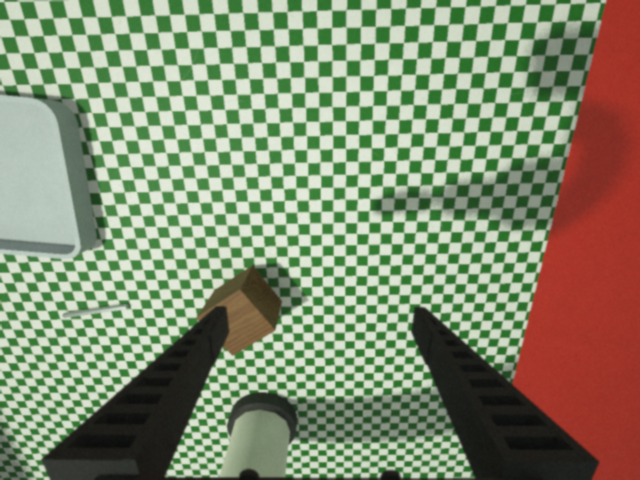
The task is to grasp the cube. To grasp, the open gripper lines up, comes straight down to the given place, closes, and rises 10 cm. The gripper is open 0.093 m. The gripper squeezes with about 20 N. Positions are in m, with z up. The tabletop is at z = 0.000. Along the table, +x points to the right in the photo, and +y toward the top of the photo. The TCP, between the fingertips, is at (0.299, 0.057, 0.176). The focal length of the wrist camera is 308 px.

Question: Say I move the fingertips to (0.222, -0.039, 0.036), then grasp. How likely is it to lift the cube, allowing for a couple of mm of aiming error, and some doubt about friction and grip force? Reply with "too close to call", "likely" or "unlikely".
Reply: likely
